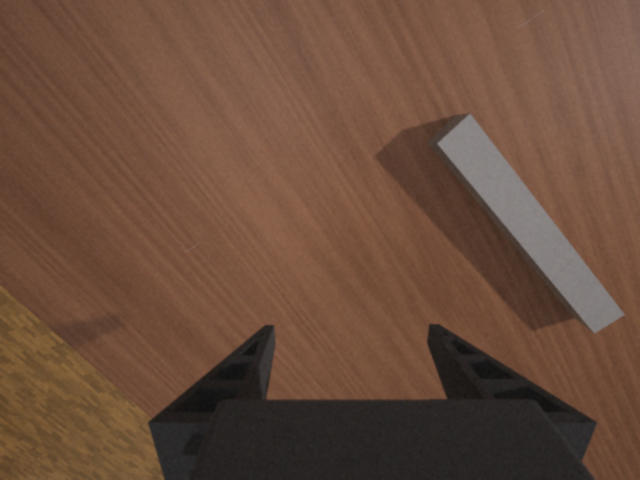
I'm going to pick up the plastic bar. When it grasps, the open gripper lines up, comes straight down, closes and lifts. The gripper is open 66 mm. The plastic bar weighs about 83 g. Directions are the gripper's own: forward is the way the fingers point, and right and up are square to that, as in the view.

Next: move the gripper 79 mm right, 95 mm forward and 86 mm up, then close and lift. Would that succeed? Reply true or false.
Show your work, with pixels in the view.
Open fingertips: (415, 120) and (523, 118)
Their height above the table: 12 mm
Way in: clear.
The fingers overlap it by 8 mm from their tips.
They meet a corner or a slope.
That's too steep for friction to hold.
Answer: false
